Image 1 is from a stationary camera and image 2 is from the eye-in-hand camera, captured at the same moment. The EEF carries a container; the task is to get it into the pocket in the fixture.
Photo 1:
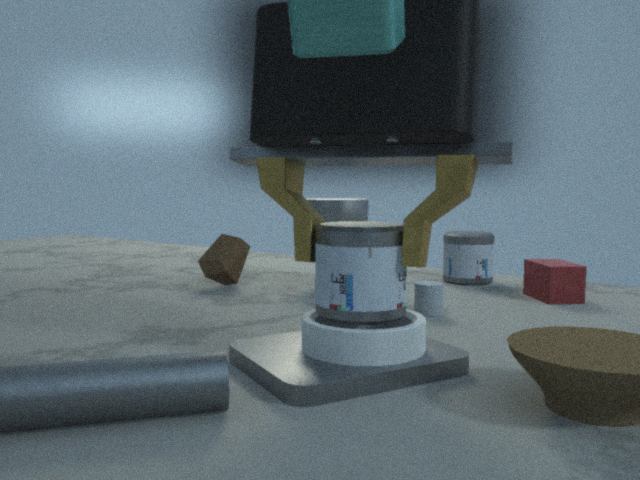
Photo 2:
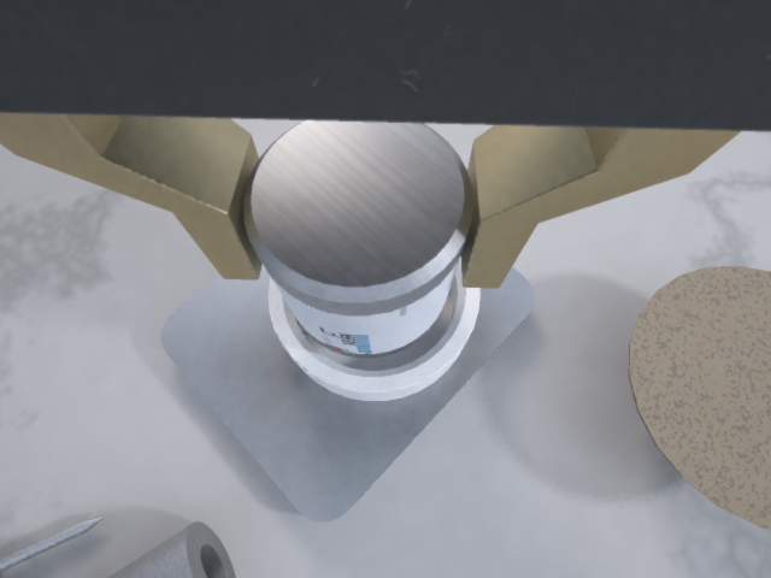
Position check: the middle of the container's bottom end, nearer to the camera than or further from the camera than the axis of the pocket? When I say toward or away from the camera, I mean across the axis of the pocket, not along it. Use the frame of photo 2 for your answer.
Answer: Further

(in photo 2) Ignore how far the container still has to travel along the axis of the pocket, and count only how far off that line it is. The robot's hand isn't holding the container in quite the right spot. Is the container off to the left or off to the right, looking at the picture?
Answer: It's off to the left.

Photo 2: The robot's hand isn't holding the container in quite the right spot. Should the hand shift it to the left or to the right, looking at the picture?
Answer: It should shift it to the right.

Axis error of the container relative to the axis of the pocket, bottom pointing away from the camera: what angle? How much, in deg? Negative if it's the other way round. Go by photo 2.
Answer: 0.0

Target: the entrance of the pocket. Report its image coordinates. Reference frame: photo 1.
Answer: (363, 316)

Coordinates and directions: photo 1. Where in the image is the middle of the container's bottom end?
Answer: (360, 315)

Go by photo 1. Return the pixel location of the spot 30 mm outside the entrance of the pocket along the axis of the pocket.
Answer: (363, 251)

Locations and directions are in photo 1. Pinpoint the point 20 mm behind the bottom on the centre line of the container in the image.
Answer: (360, 272)

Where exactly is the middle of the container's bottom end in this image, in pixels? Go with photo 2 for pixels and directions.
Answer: (368, 283)

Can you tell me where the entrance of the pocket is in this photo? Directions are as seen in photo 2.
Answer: (374, 285)

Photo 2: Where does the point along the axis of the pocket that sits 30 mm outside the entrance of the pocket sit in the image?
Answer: (368, 228)

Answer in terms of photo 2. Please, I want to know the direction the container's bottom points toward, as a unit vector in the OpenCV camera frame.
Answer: [0.01, 0.37, 0.93]

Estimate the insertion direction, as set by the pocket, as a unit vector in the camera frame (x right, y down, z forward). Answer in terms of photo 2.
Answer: [0.01, 0.37, 0.93]

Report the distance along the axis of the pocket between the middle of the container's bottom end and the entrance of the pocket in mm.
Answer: 0 mm

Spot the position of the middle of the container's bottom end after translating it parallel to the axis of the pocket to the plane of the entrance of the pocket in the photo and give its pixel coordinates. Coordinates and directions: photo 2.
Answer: (368, 283)

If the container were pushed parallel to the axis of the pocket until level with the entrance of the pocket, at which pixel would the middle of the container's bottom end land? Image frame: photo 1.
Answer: (360, 316)
